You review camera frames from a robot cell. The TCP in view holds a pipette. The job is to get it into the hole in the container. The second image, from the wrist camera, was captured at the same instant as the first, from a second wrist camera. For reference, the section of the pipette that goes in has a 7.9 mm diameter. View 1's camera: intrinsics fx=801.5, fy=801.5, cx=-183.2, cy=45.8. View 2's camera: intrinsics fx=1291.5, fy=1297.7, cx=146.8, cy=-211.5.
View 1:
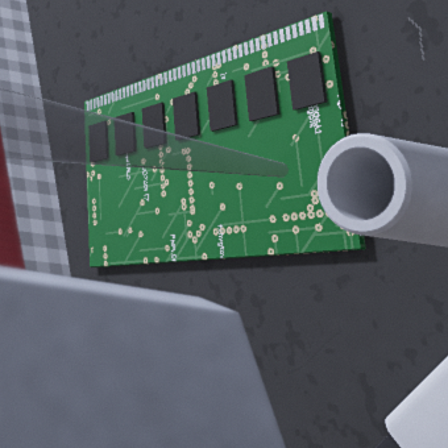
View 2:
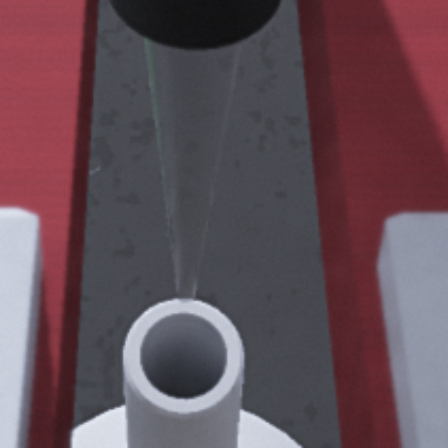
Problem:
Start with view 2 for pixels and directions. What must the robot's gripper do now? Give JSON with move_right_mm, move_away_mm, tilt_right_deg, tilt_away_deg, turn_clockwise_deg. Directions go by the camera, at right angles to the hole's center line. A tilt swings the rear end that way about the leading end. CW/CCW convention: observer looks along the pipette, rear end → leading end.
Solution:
{"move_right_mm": -0.1, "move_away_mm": 0.0, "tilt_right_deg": 0, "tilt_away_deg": 0, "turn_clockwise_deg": 0}
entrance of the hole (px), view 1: (359, 183)
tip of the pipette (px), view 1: (282, 170)
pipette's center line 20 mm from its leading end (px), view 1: (132, 145)
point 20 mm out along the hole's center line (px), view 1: (219, 160)
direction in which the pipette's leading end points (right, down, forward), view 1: [0.95, 0.17, 0.27]
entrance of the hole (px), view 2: (183, 355)
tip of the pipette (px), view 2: (186, 295)
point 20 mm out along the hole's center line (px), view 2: (185, 244)
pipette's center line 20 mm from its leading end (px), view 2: (189, 168)
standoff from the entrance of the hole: 11.4 mm
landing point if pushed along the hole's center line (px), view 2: (184, 355)
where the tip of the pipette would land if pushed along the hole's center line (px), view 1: (359, 182)
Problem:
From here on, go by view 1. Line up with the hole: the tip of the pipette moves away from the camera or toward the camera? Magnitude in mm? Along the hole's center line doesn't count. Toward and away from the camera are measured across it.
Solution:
0.1 mm away
